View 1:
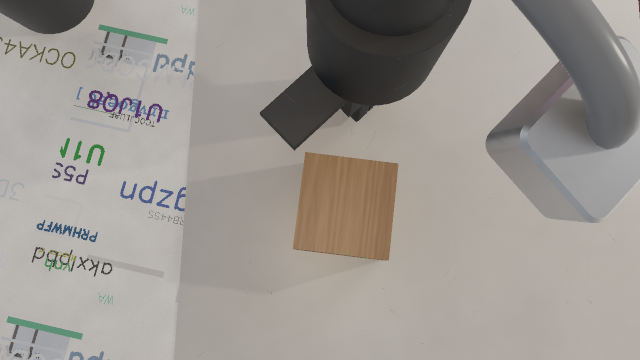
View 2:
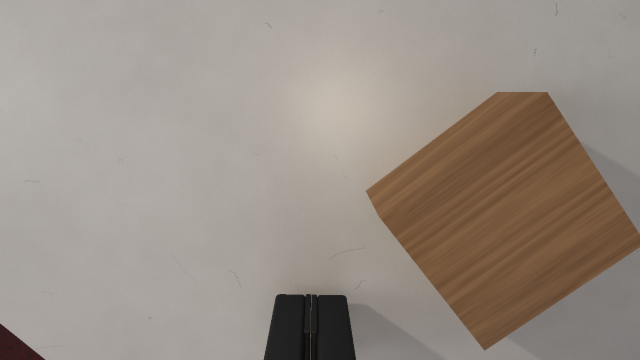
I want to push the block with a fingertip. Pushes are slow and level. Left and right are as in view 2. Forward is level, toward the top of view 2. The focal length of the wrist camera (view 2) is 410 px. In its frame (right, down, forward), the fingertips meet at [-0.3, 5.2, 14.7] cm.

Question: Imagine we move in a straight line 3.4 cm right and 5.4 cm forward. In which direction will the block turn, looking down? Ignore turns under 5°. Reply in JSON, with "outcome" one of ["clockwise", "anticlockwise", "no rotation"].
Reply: {"outcome": "clockwise"}
